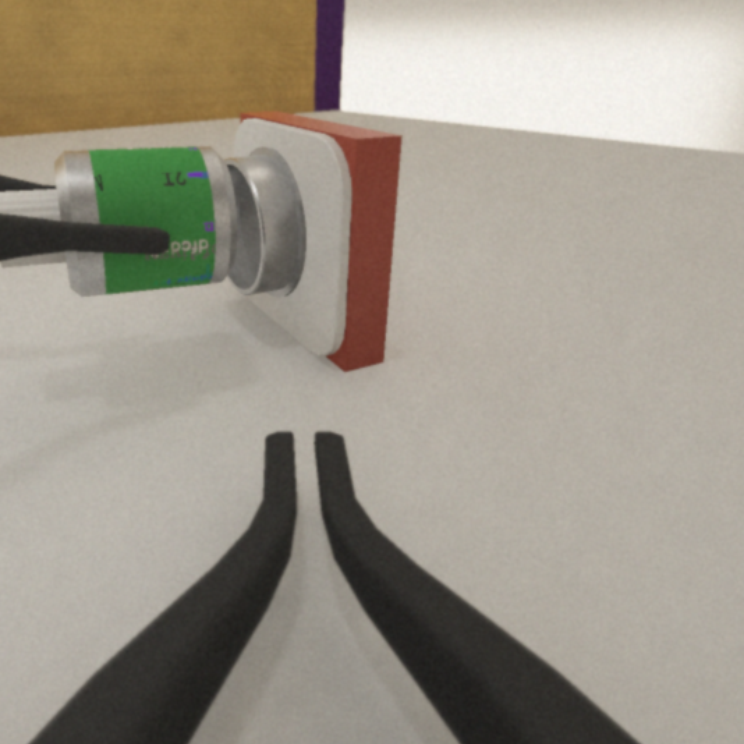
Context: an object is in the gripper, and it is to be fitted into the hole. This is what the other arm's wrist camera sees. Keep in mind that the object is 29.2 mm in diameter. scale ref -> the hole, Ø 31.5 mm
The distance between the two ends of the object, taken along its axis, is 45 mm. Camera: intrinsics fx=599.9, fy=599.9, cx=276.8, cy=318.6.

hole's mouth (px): (235,228)
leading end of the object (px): (221,215)
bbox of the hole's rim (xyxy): [212, 164, 261, 289]
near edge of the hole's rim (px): (259,225)
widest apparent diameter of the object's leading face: 117 px
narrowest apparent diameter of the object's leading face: 27 px
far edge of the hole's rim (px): (214,230)
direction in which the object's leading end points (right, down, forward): [0.94, -0.12, 0.31]
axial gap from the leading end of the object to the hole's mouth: 9.8 mm
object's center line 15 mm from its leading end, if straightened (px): (154,223)
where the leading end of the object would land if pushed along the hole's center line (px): (262,210)

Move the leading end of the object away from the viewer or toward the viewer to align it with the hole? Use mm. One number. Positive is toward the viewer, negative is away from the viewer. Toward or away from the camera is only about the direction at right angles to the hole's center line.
-18.3

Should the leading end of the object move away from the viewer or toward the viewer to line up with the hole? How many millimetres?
18.3 mm away

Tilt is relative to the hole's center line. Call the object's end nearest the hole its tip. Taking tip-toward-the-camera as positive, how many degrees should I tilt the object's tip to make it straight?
-7 degrees

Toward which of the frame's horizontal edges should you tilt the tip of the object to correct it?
Toward the top edge
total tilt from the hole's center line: 7 degrees
